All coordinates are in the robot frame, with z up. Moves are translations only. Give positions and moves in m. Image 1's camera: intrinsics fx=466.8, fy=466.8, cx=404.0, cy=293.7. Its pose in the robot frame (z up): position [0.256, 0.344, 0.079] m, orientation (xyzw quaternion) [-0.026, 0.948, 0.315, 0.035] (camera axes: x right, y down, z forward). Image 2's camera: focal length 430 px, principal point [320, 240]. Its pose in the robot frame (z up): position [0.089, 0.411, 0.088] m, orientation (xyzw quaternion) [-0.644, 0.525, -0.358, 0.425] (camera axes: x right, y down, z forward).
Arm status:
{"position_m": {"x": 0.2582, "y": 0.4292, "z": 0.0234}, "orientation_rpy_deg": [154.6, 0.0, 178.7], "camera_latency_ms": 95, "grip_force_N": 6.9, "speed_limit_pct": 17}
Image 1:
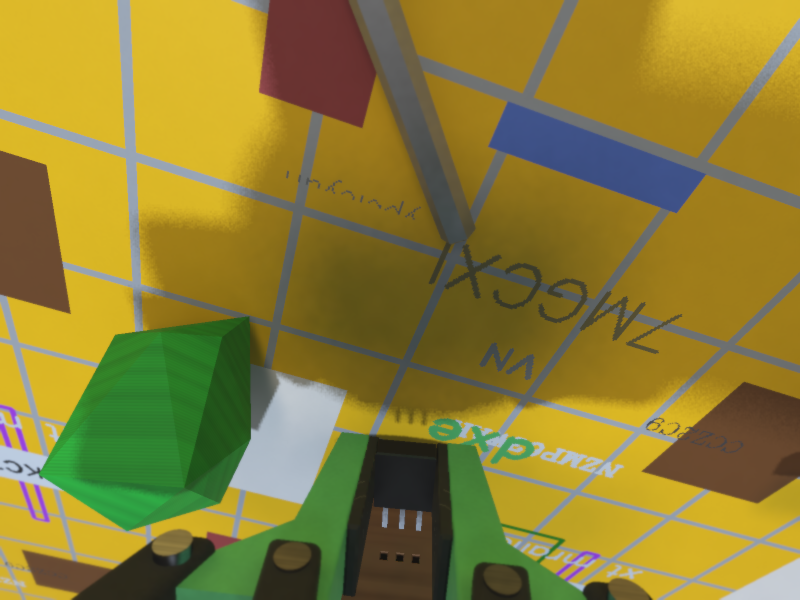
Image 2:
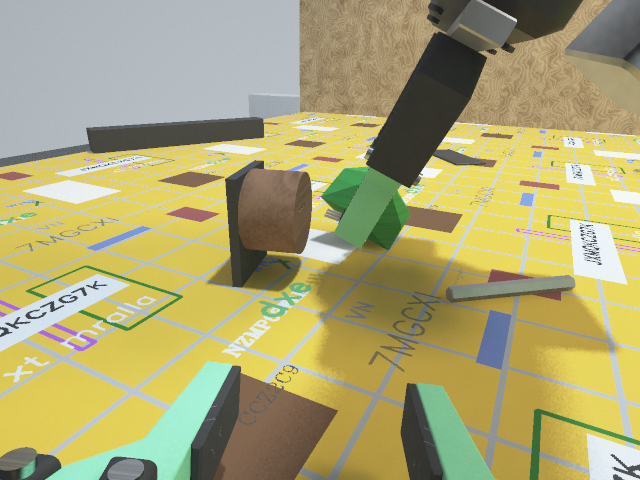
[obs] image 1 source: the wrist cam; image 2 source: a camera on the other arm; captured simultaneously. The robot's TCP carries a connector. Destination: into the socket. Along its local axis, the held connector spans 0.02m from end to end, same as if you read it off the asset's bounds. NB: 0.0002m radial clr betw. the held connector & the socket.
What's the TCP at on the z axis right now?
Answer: 0.0234 m

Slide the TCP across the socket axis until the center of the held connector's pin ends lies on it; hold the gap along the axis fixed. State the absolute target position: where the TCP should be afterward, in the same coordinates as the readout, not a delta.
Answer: {"x": 0.2582, "y": 0.4292, "z": 0.0249}

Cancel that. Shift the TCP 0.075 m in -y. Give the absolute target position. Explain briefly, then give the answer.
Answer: Now at {"x": 0.2582, "y": 0.4292, "z": 0.0234}
Move by {"x": 0.0000, "y": -0.0750, "z": 0.0000}
x: 0.2582 + 0.0000 = 0.2582
y: 0.4292 - 0.0750 = 0.3542
z: 0.0234 + 0.0000 = 0.0234
So: {"x": 0.2582, "y": 0.3542, "z": 0.0234}
